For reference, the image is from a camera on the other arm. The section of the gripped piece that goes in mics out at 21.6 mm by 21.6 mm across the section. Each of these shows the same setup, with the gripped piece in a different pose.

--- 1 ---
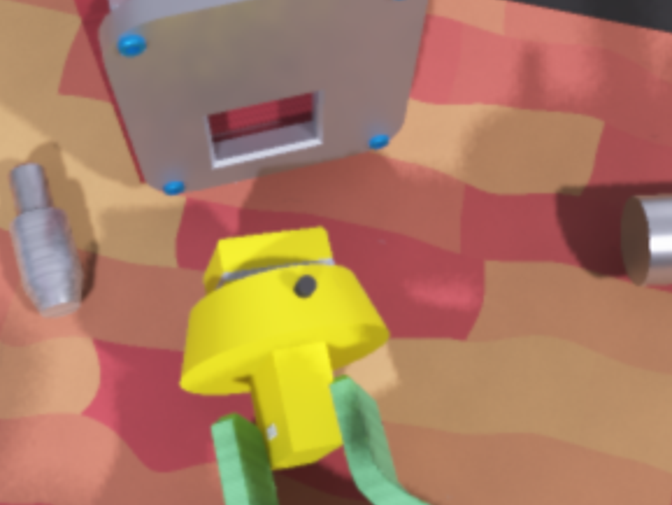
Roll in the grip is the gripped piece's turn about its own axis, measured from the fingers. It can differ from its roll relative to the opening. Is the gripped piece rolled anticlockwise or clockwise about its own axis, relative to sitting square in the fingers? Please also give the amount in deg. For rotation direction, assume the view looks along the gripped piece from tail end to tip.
30° clockwise
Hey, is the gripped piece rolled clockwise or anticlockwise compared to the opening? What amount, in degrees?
12° clockwise
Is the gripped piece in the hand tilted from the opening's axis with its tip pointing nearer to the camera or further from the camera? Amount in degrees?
3° nearer
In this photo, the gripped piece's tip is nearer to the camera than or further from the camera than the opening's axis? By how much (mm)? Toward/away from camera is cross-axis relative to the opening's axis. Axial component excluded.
3 mm further
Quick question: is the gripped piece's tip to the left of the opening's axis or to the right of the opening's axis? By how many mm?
7 mm left

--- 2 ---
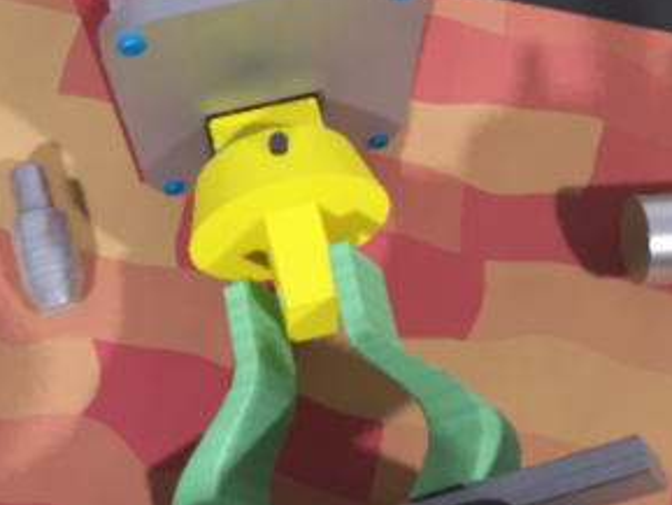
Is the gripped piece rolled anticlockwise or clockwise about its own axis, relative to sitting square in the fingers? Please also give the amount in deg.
25° clockwise
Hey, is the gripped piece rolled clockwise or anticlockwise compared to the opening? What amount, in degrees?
0°
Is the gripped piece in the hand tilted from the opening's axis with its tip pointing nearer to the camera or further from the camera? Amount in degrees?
0°
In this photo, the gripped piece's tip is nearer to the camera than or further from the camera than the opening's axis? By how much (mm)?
0 mm
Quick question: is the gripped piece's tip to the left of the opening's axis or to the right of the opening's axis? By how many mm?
0 mm

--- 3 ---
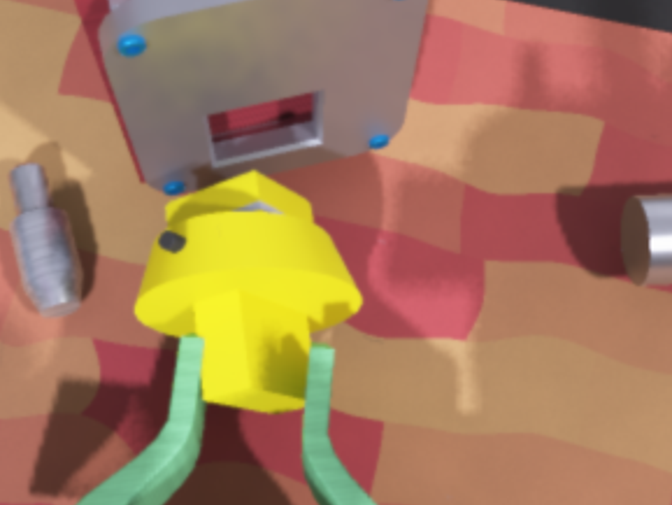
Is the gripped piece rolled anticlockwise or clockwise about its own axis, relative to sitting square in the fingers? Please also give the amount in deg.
30° anticlockwise
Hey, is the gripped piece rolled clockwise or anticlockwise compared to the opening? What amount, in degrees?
30° anticlockwise
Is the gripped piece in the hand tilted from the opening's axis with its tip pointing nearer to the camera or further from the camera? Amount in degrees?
0°
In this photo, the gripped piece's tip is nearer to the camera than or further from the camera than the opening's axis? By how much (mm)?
2 mm further
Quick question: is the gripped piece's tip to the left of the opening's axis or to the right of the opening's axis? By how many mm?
9 mm left

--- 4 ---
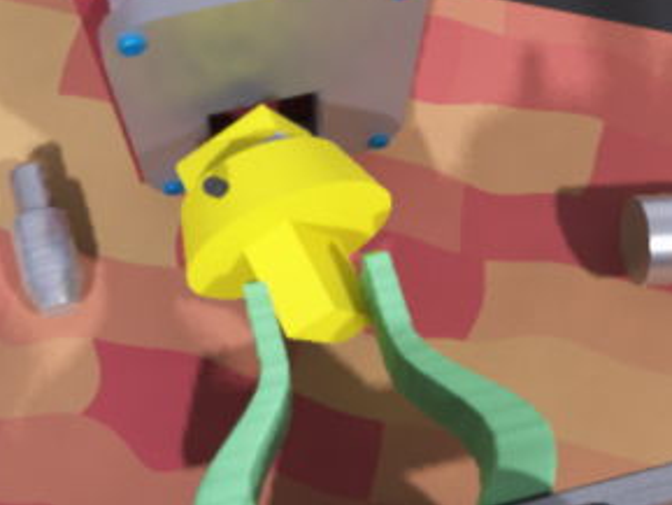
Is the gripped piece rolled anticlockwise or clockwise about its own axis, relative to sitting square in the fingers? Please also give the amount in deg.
26° anticlockwise
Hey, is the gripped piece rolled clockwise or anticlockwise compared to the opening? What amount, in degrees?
26° anticlockwise
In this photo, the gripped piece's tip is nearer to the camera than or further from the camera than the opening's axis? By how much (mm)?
6 mm nearer
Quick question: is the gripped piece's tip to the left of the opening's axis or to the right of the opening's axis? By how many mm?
5 mm left

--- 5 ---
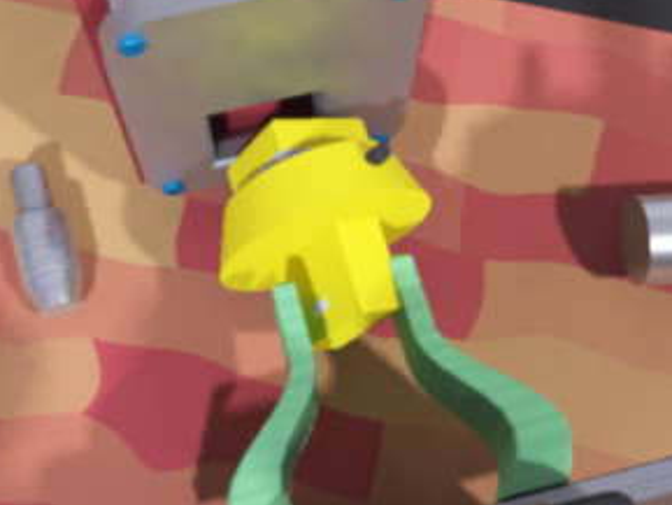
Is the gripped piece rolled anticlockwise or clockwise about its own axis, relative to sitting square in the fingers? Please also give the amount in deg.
28° clockwise
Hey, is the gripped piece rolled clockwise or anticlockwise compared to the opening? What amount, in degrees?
28° clockwise
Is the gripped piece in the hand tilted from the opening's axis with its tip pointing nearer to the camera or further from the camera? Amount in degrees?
3° nearer
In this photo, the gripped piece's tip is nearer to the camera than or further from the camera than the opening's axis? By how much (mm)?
3 mm further
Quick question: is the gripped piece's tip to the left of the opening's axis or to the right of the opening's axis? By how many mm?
5 mm right

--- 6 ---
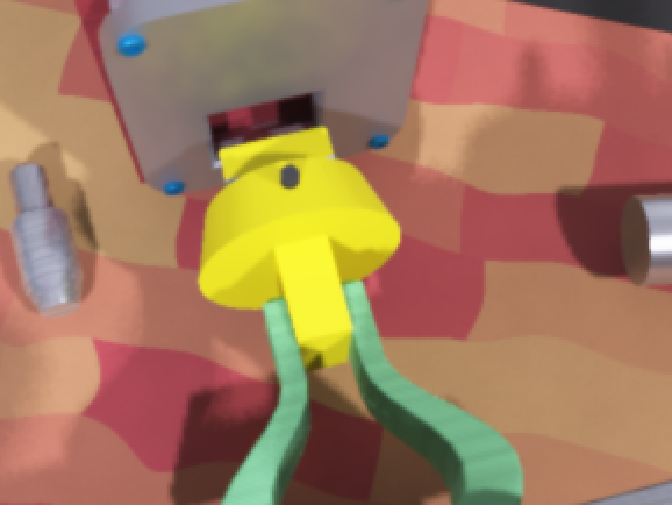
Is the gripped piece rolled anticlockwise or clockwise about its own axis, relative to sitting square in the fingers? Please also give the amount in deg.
0°
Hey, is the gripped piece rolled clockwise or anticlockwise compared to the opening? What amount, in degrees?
0°
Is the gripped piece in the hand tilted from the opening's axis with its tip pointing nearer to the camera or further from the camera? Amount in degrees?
0°
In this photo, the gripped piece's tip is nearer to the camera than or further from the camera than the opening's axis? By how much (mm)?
0 mm
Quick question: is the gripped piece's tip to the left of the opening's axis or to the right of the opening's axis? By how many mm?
0 mm

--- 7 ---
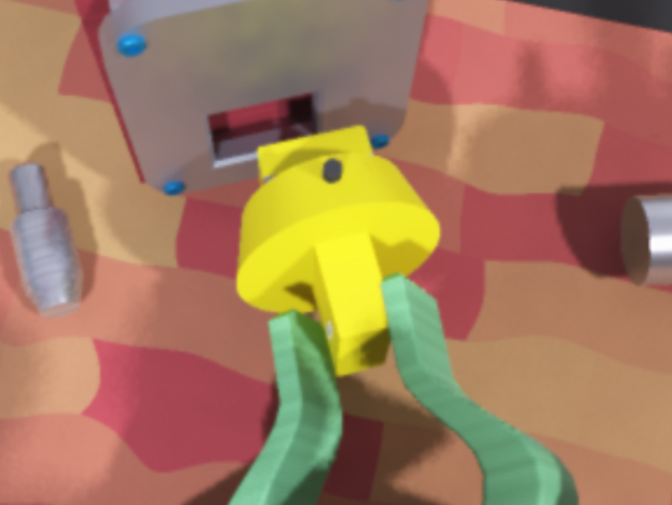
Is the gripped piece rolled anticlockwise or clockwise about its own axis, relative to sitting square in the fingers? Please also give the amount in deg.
28° clockwise
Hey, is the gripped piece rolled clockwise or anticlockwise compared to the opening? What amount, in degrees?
1° clockwise
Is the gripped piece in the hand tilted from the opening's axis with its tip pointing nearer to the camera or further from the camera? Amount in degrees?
2° further
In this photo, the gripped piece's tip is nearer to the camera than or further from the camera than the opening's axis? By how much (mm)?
1 mm nearer
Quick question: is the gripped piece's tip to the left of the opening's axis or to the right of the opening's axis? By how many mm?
7 mm right

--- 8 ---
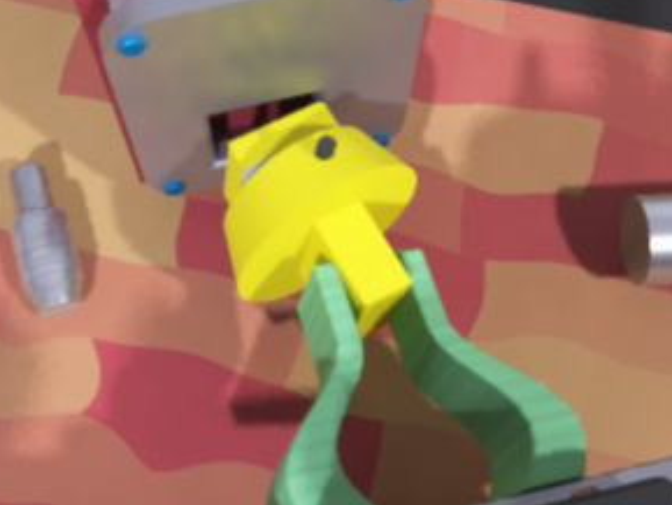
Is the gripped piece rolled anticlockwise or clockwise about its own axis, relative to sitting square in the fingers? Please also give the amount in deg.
6° anticlockwise
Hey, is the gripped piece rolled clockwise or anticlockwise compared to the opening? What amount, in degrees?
8° clockwise
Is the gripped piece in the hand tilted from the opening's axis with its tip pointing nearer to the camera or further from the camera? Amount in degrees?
2° nearer
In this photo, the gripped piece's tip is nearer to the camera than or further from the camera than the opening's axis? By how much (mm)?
0 mm
